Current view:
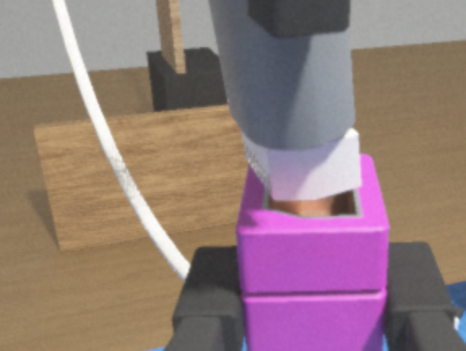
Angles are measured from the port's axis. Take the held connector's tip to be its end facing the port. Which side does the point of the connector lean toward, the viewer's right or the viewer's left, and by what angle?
The viewer's right, 5°
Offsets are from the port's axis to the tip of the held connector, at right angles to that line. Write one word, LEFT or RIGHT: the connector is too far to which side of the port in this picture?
LEFT
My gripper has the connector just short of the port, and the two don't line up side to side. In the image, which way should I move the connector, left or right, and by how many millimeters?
Right, 2.1 mm
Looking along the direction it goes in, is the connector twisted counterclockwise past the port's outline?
Yes.
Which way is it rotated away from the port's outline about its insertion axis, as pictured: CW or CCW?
CCW
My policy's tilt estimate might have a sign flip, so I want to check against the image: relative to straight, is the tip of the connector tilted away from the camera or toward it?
The tip is tilted away from the camera.
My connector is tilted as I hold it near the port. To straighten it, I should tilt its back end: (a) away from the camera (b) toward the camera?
a
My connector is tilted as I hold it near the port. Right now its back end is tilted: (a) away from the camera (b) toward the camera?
b
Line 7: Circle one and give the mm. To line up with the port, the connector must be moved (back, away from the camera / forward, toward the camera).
Forward, toward the camera, 1.2 mm
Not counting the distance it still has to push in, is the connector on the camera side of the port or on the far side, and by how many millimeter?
On the far side, 1.2 mm.
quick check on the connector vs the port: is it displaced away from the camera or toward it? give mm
away from the camera, 1.2 mm
